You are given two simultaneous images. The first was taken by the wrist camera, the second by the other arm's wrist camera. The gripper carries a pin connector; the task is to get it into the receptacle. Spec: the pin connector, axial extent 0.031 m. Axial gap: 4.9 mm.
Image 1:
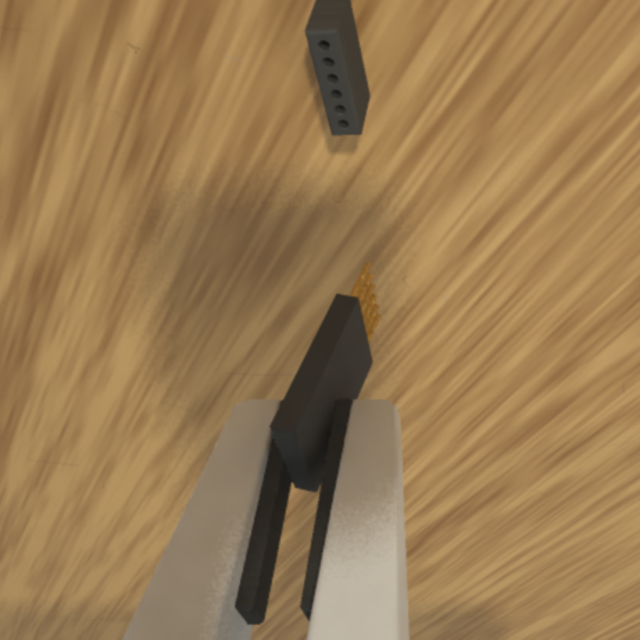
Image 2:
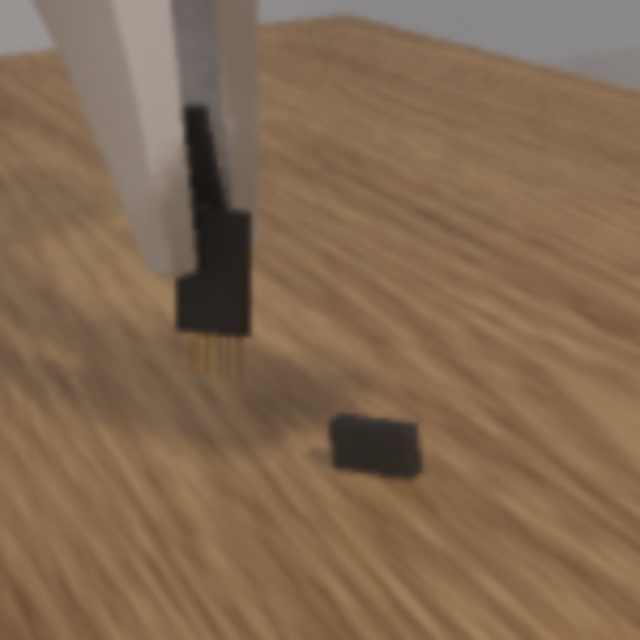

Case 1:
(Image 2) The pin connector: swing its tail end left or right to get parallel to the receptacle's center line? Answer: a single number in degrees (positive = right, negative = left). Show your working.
Leading end at (212, 375)
30 mm back along its center line: (212, 215)
If it were straight, that would be at (188, 220)
The difference has a component of 23.4 px right
At about 5.59 px/mm, that's 23.4 / 5.59 = 4.2 mm
Its tail end leans asin(4.2 / 30) = 8° that way, so its leading end points left
Answer: -8
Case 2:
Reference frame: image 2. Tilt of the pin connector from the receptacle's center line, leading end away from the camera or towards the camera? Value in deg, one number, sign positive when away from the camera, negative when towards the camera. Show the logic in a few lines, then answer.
If it were straight, the pin connector would be seen about 72° from end-on
It's seen about 82° from end-on
Its tail end leans 82 - 72 = 10° away from the camera, so its leading end points towards the camera
Answer: -10
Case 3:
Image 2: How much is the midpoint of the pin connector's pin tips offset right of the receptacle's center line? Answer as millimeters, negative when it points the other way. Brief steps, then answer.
Leading end at (212, 375), receptacle at (372, 420)
Gap along the axis ≈ 4.9 mm
Pushed straight in, it lands at (216, 399)
Its miss has a component of 150.9 px left
Scale that way ≈ 5.52 px/mm
Offset = 150.9 / 5.52 = 27.3 mm
Answer: -27.3
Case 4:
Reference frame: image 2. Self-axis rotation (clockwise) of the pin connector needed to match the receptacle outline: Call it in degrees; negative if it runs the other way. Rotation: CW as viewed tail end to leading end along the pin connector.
-3
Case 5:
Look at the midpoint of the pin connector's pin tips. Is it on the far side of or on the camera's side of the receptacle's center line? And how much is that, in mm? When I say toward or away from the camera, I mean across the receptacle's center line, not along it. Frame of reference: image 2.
23.5 mm to the far side
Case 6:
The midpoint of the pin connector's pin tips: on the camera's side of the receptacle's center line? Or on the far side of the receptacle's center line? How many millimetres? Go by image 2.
23.5 mm to the far side
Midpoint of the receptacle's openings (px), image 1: (334, 87)
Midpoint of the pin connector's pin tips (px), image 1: (373, 290)
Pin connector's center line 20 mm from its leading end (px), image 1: (325, 393)
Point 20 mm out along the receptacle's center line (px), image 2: (359, 314)
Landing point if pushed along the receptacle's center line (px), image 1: (377, 268)
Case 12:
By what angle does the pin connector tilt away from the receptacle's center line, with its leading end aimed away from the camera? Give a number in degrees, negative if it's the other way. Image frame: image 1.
-5
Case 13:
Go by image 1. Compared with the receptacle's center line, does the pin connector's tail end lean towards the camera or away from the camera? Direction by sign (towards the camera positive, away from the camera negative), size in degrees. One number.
-5
